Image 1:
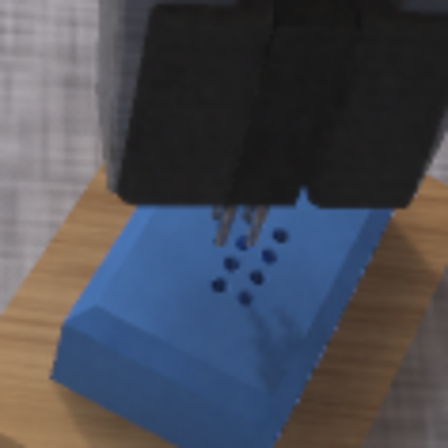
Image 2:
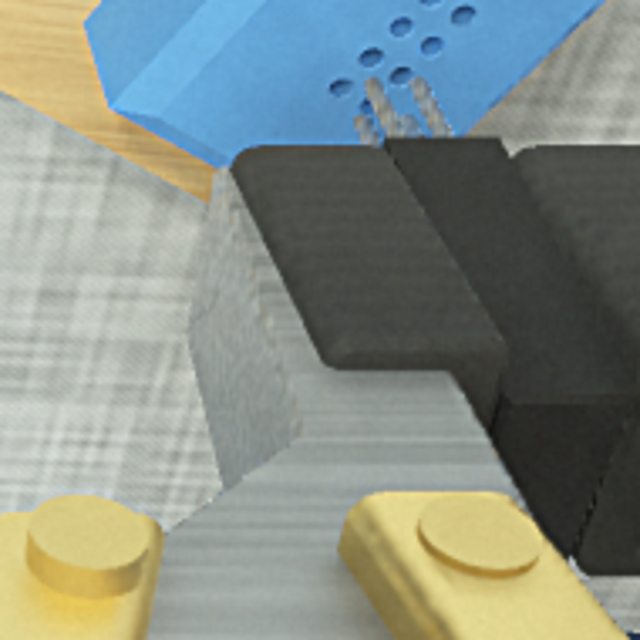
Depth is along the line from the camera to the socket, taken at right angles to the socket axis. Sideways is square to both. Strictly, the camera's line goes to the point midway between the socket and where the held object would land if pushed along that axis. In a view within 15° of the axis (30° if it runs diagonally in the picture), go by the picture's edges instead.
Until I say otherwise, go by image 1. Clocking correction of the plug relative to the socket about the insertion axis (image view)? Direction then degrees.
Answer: CW 31 deg
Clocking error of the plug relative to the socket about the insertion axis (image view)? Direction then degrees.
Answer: CCW 31 deg
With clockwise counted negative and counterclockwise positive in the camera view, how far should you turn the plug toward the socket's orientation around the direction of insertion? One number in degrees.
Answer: -31°
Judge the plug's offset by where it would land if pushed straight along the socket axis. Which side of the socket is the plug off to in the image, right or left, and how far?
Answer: Left, 3.4 mm
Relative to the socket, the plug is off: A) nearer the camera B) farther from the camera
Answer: A
